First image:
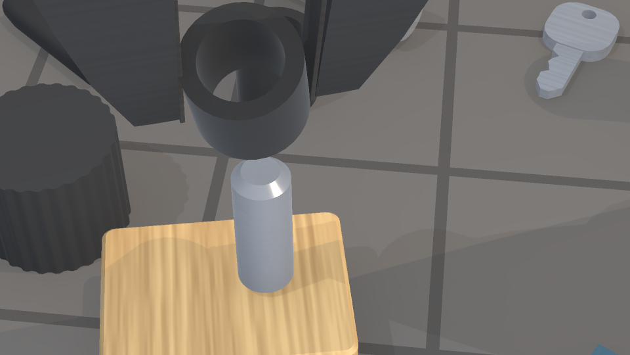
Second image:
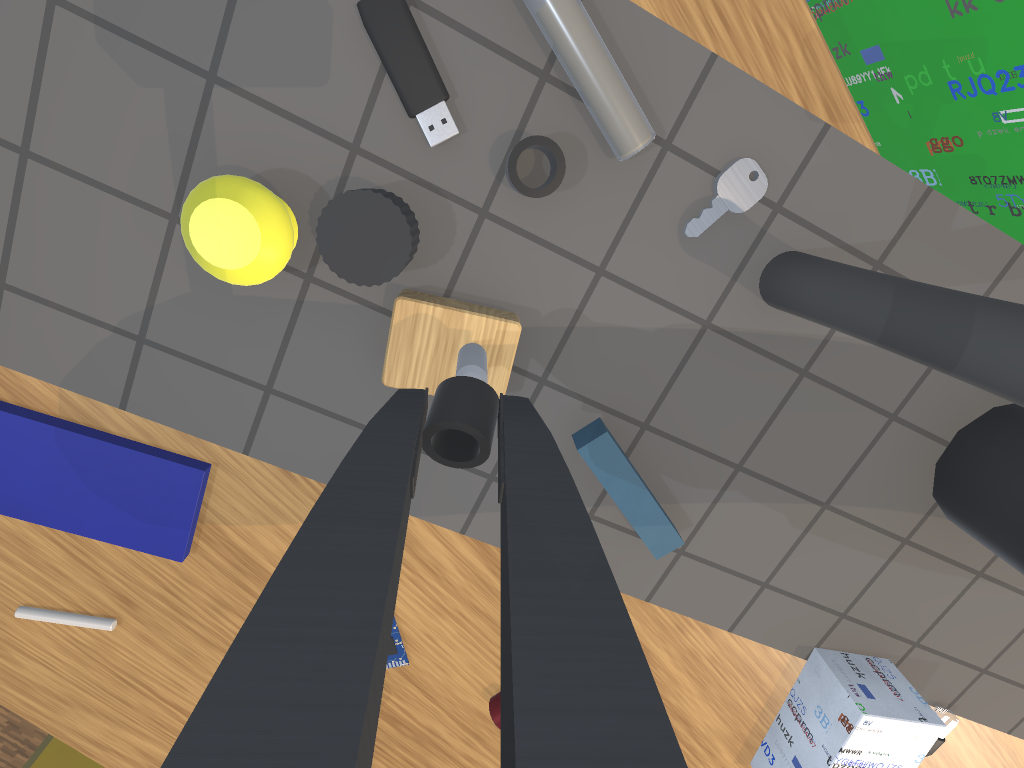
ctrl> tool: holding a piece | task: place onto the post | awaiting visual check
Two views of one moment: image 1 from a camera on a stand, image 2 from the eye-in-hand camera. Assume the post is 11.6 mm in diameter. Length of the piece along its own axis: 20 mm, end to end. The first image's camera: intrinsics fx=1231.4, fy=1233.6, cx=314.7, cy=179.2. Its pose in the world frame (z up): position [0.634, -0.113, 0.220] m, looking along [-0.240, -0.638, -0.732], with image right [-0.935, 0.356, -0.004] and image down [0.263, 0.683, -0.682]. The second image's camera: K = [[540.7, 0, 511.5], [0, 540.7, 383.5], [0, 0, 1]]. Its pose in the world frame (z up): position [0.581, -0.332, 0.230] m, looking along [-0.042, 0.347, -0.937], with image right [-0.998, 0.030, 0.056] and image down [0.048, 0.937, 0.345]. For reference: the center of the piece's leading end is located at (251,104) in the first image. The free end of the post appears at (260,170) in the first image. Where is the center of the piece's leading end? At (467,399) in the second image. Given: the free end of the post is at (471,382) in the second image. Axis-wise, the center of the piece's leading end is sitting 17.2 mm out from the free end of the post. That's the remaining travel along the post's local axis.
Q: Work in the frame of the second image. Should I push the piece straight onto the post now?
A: No. Tilt the piece's back end 8° to the right and 23° toward the viewer, pivoting on its leading end. Then slide it straight on.

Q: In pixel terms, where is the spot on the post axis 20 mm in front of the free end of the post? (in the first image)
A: (256,93)

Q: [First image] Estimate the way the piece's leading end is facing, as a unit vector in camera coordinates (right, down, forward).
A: [0.04, 0.31, 0.95]

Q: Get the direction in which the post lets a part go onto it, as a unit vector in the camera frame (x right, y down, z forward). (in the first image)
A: [0.00, 0.68, 0.73]

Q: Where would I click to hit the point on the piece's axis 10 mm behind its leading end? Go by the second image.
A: (461,422)

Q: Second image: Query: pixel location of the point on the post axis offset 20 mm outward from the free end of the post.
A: (470,403)

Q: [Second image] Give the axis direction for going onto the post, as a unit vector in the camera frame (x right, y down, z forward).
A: [-0.06, -0.35, 0.94]

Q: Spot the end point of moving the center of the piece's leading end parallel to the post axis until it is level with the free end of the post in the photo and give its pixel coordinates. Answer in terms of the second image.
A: (468,381)

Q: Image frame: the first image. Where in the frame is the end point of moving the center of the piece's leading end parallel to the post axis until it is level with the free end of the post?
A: (255,170)

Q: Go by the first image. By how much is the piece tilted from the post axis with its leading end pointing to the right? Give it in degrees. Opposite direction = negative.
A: 4
